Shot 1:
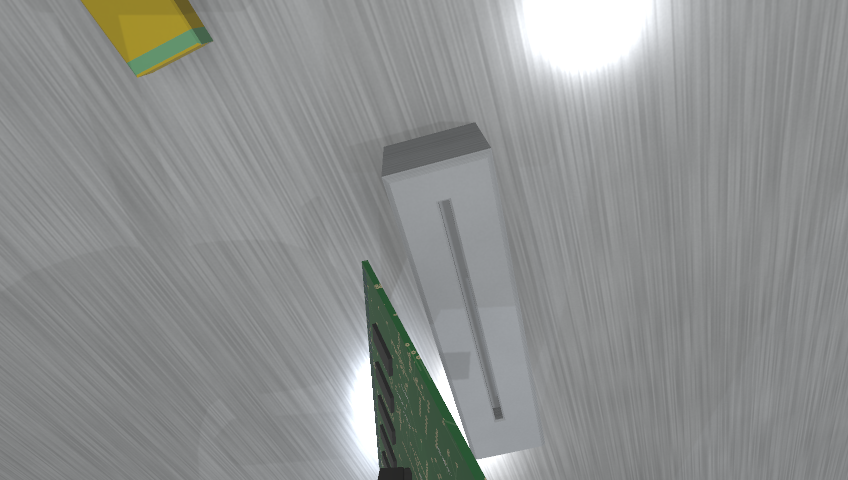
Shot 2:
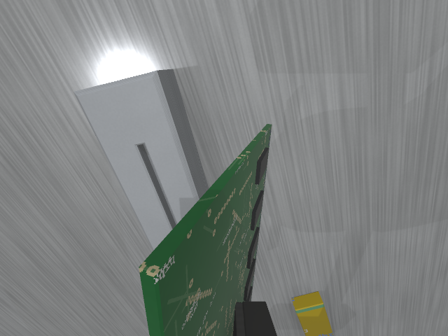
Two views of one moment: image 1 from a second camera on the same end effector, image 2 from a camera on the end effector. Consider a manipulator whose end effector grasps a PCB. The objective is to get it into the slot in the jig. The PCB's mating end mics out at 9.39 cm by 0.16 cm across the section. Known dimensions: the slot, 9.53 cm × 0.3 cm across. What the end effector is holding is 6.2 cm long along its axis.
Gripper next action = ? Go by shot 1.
Swing the PCB's tail end 19° to the left and 5° nearer to the camera, pivoting on its leading end. Turn it 14° anticlockwise, as seen from its tail end. Shift the PCB 34.3 mm to the right and 8.3 mm nearer to the camera. Then slide it straight in.
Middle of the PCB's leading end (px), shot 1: [374, 381]
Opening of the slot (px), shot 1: [476, 329]
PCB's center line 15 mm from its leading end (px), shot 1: [389, 420]
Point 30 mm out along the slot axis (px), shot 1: [494, 403]
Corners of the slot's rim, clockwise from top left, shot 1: [439, 206], [449, 204], [503, 417], [495, 419]
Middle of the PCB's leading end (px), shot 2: [256, 239]
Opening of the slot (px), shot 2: [179, 239]
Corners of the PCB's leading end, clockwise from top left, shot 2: [266, 130], [271, 131], [249, 313], [246, 312]
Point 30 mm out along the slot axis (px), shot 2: [163, 302]
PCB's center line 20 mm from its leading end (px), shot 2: [244, 279]
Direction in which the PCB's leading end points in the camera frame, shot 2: [0.33, -0.35, 0.88]
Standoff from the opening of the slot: 10.7 mm
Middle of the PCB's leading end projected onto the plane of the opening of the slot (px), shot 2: [252, 222]
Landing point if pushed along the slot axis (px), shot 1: [375, 356]
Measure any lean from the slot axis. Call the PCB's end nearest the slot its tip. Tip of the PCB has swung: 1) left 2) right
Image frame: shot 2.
2
